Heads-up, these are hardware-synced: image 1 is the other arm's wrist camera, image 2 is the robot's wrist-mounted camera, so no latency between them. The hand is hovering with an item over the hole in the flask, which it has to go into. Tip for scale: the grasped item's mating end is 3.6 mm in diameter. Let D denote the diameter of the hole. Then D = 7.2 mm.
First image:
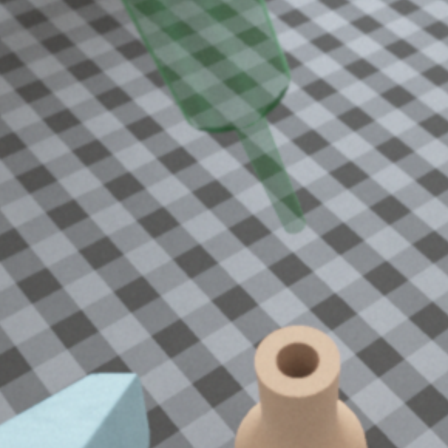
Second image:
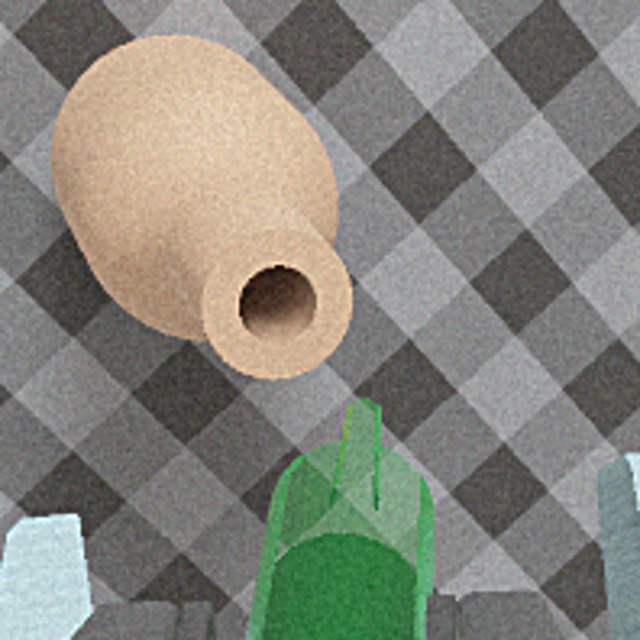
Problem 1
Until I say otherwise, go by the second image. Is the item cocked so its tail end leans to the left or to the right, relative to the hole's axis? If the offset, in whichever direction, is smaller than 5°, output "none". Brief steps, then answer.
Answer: Tip at [363, 415]
30 mm back along its center line: [345, 579]
If it were straight, that would be at [474, 566]
The difference has a component of 124.6 px to the left
At about 14.46 px/mm, that's 124.6 / 14.46 = 8.6 mm
Its tail end leans asin(8.6 / 30) = 17° that way, so its tip points to the right
So: left
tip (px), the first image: [295, 225]
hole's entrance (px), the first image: [297, 360]
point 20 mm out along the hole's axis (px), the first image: [294, 279]
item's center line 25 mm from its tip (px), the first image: [215, 46]
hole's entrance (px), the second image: [277, 304]
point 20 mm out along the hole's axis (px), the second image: [330, 377]
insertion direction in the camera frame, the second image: [-0.28, -0.47, 0.84]
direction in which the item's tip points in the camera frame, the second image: [0.01, -0.50, 0.86]
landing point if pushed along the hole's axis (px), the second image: [281, 302]
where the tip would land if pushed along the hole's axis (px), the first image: [299, 359]
